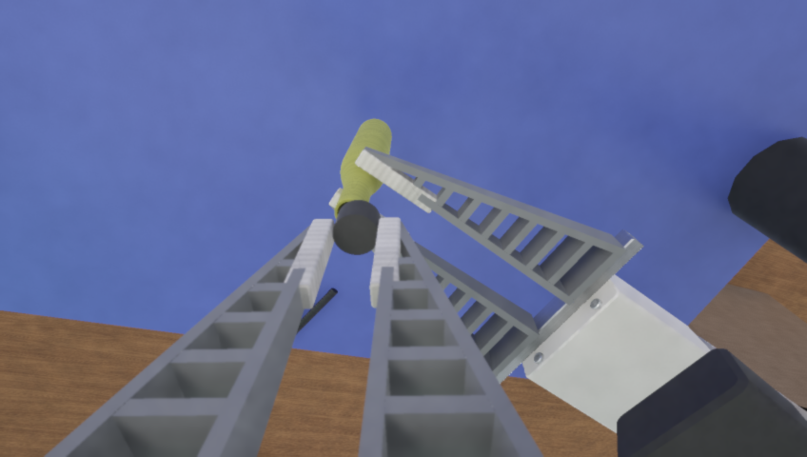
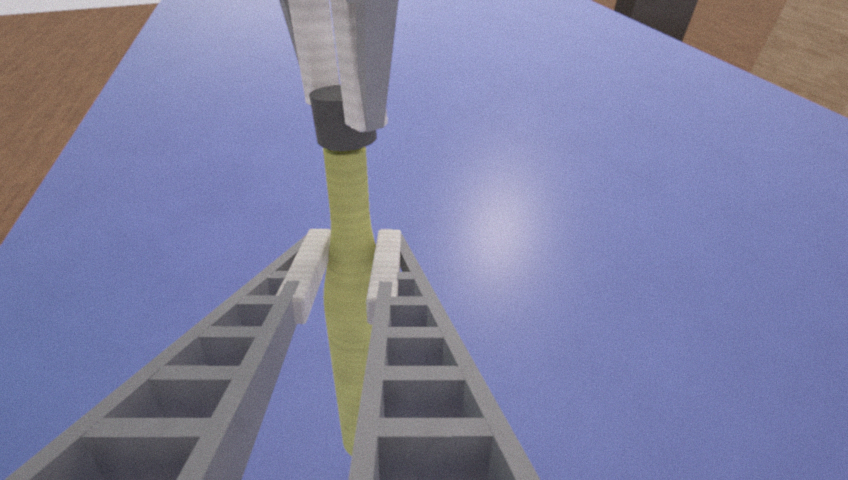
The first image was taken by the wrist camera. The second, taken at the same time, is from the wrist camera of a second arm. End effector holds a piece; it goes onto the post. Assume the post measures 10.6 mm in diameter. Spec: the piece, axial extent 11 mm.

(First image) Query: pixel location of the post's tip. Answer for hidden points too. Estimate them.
[350, 213]

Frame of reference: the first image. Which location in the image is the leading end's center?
[359, 219]

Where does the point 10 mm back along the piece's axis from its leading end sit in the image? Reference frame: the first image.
[356, 233]

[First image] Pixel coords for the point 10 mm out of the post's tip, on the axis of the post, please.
[346, 226]

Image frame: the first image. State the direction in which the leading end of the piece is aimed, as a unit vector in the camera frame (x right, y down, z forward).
[0.01, -0.47, 0.88]

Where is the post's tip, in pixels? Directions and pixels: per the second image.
[344, 147]

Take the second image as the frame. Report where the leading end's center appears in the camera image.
[347, 140]

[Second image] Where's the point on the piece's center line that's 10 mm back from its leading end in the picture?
[342, 96]

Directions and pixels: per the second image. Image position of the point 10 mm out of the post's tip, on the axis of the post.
[341, 106]

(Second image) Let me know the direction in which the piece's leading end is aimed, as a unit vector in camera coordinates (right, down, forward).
[0.02, 0.83, 0.55]

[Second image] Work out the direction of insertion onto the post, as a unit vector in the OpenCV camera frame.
[-0.02, 0.84, 0.54]

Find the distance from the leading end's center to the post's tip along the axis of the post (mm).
3 mm

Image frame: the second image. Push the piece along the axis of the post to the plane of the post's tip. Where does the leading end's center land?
[348, 152]

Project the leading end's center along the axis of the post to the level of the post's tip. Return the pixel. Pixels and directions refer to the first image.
[360, 215]

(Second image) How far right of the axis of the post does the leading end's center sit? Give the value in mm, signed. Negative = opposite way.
+1
